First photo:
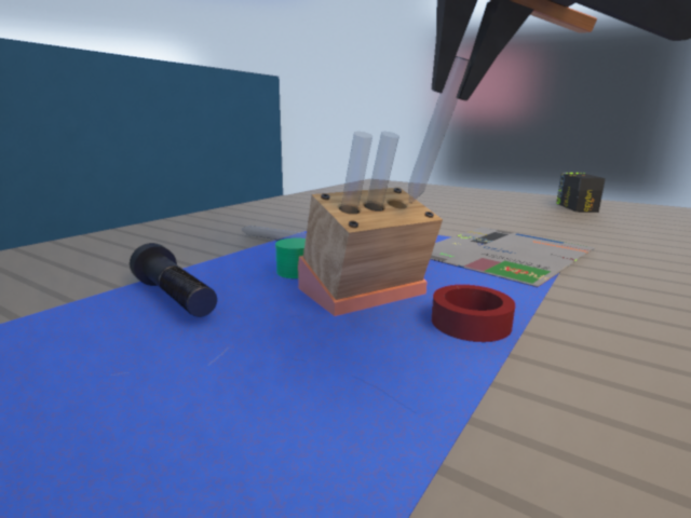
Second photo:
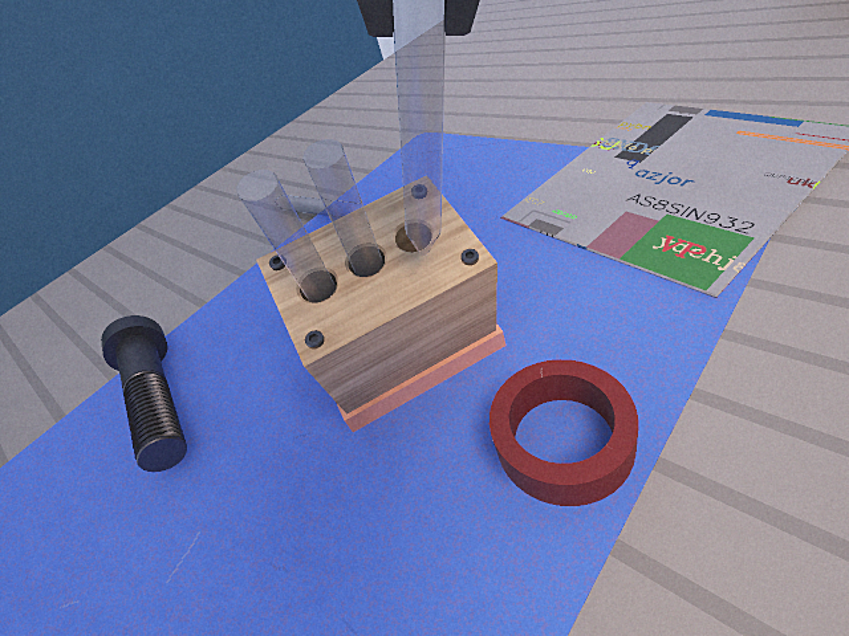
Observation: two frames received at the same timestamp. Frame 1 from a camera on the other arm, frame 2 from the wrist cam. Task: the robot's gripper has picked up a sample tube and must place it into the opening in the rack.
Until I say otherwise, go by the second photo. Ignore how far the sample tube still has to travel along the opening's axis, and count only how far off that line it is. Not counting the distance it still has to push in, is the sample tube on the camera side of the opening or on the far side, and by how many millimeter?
On the camera side, 12.6 mm.
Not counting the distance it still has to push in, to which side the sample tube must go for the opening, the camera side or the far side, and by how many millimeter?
To the far side, 12.6 mm.
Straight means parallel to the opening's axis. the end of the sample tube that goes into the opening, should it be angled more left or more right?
right
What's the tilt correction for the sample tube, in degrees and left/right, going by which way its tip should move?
8° right
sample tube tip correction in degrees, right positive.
8
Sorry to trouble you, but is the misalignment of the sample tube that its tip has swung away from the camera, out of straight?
No
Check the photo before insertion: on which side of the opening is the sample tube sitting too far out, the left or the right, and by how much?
The right, 1.9 mm
